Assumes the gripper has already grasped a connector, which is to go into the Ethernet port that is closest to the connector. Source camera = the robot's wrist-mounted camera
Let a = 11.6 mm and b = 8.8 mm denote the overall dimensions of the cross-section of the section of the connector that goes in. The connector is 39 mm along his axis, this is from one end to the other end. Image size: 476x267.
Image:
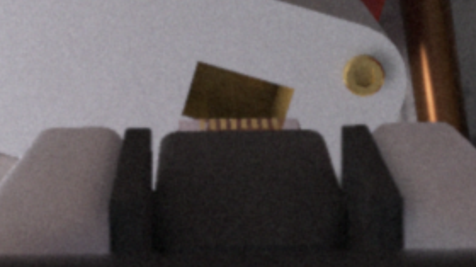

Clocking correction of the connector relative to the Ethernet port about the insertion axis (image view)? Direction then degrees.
CW 17 deg
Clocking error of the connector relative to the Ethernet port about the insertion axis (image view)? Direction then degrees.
CCW 17 deg
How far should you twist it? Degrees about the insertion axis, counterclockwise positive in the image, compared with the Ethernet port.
-17
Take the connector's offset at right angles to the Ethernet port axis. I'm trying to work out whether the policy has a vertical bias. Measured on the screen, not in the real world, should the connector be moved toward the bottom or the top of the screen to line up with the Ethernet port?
Bottom
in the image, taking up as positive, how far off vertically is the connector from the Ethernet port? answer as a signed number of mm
+1.3 mm
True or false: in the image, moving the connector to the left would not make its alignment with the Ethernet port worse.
False
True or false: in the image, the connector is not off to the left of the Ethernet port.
False
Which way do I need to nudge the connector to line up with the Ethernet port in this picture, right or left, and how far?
Right, 0.7 mm
